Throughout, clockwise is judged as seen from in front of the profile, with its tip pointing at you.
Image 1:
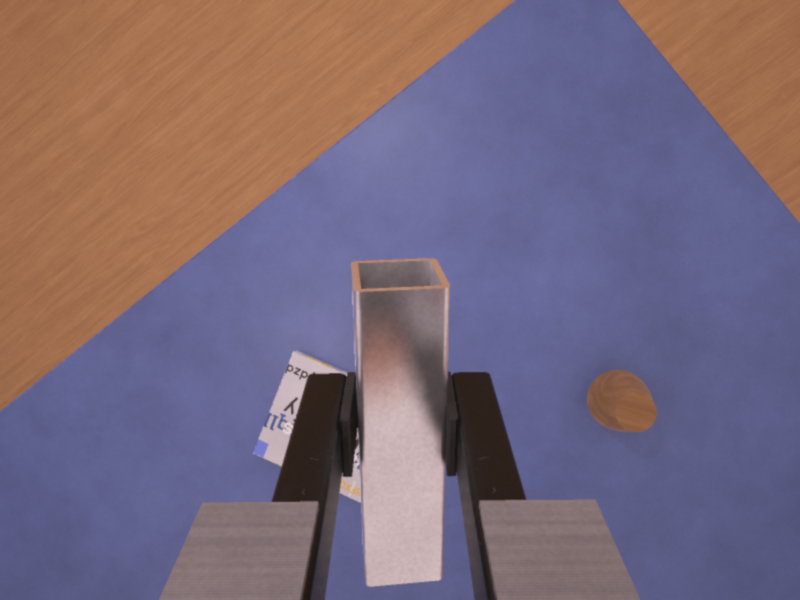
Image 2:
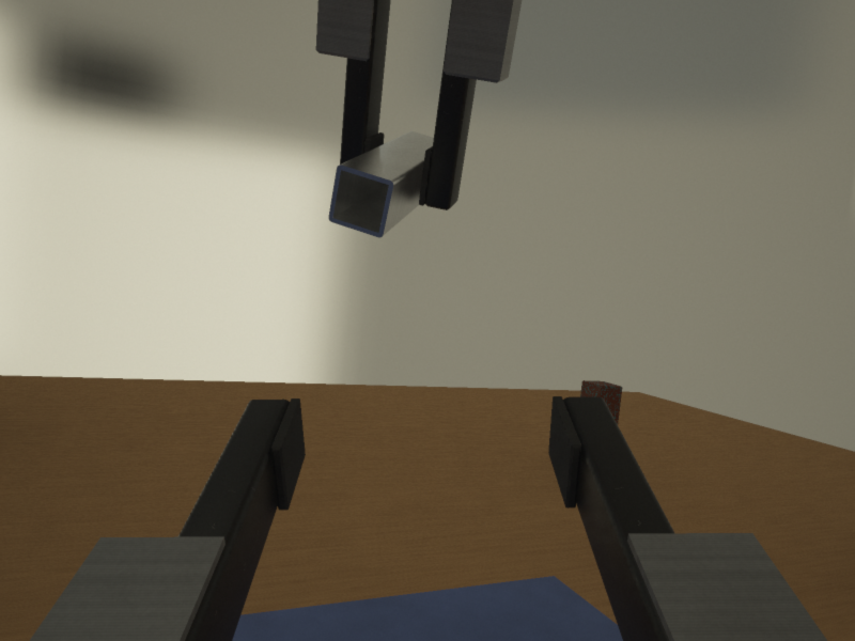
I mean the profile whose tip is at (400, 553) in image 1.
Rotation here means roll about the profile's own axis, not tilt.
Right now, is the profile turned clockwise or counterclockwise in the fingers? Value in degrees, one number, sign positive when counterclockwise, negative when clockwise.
-5.9
